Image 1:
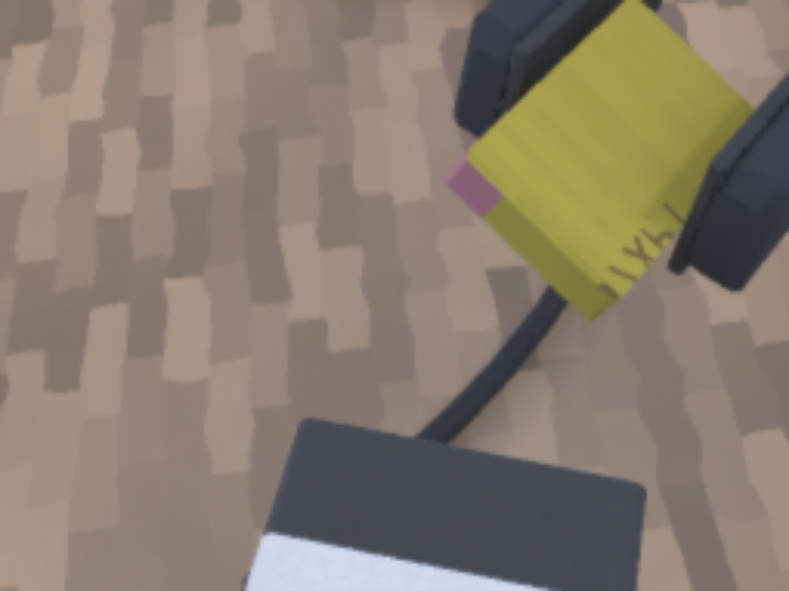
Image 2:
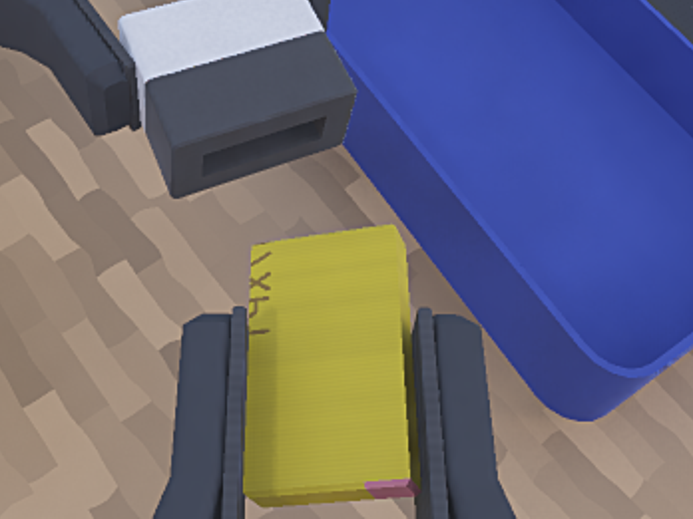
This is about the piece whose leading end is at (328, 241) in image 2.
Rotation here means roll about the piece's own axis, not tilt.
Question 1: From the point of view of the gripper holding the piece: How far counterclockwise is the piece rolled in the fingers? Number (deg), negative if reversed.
18
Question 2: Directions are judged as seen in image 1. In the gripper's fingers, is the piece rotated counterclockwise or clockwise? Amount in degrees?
18° clockwise
